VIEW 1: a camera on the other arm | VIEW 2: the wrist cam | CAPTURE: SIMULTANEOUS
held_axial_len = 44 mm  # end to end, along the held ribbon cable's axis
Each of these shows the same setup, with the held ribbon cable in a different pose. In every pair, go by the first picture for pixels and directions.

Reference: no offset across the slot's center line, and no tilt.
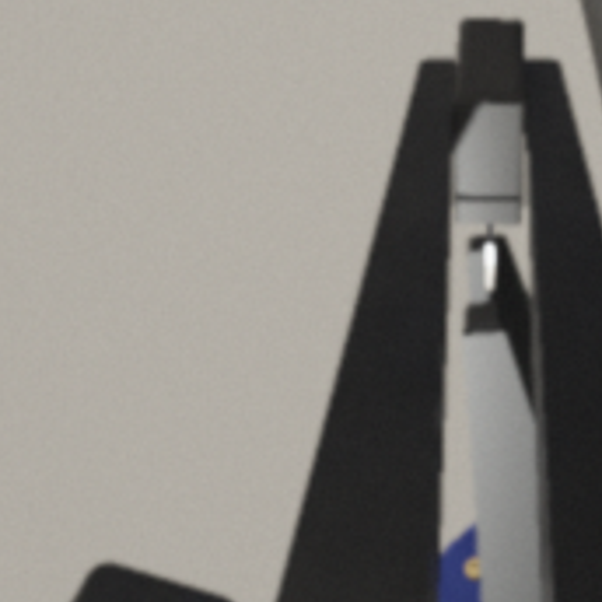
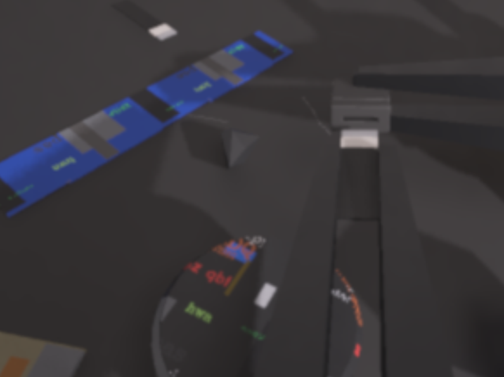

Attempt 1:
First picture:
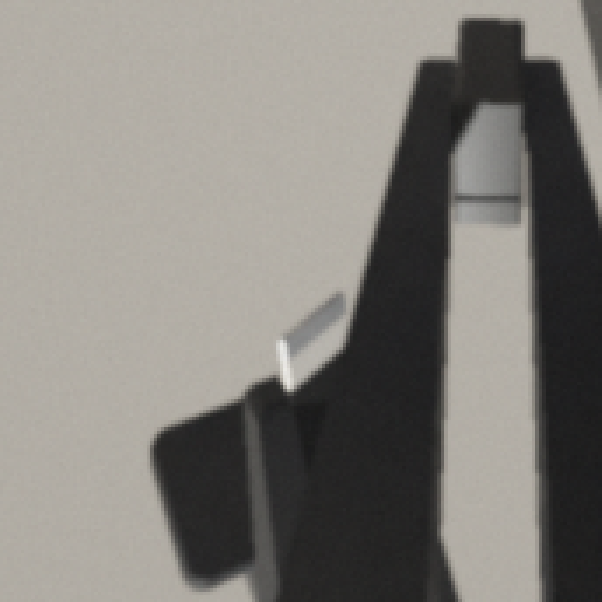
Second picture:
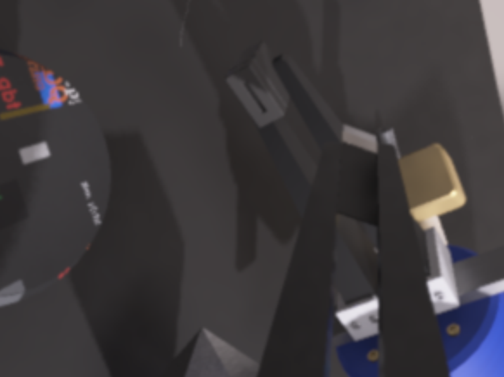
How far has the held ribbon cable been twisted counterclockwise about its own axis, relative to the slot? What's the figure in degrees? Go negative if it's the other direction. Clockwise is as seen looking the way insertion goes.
39

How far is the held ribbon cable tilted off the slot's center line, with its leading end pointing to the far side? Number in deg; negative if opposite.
0

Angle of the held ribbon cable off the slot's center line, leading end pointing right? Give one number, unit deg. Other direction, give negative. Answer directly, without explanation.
0
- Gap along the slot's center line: 1 mm

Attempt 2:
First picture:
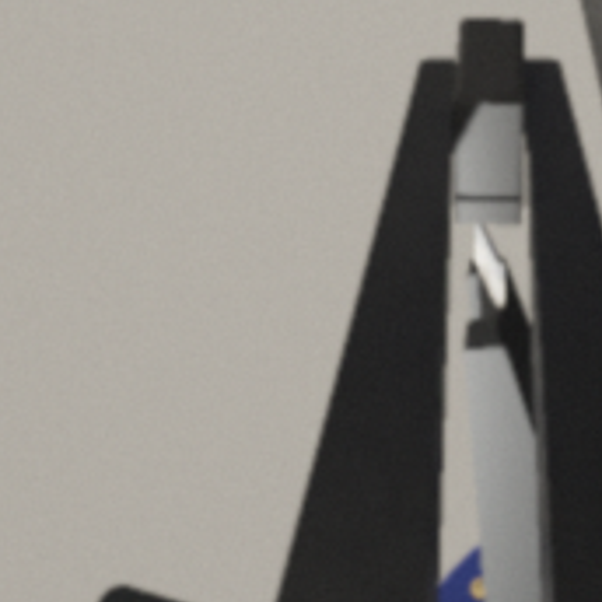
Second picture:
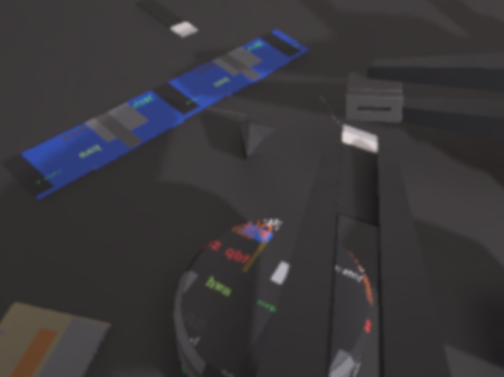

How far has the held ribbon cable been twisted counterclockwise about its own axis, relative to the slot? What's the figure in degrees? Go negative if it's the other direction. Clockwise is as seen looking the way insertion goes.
-21

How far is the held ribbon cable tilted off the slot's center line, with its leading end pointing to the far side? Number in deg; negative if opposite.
2

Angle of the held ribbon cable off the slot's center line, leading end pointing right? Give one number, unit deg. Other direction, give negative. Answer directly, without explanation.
-1
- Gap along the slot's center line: 17 mm

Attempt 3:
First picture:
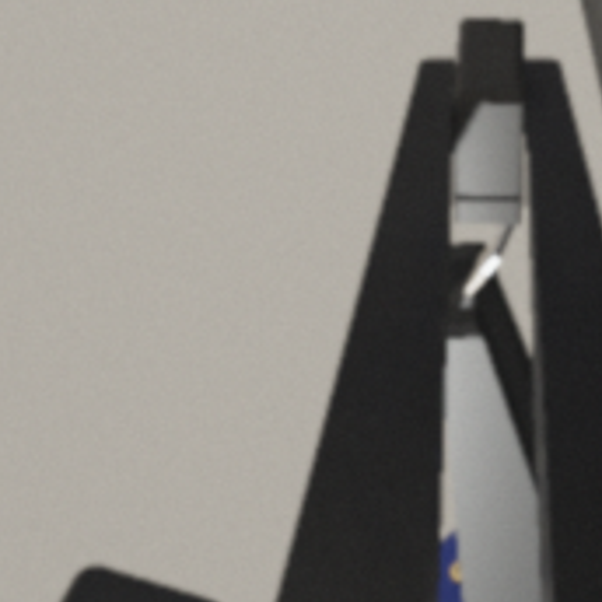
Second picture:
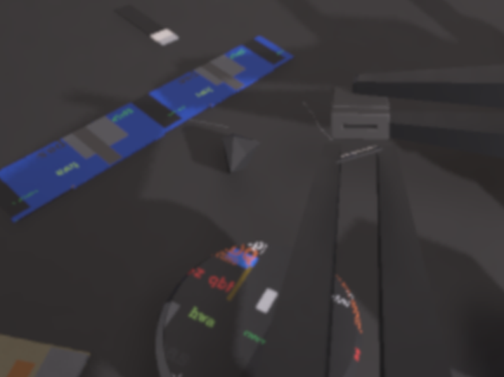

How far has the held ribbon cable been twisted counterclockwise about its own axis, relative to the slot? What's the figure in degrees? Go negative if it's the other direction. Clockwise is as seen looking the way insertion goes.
18

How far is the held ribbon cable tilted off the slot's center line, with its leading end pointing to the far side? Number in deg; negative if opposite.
0

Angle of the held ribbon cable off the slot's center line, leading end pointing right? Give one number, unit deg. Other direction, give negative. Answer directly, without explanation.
30
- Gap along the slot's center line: 12 mm
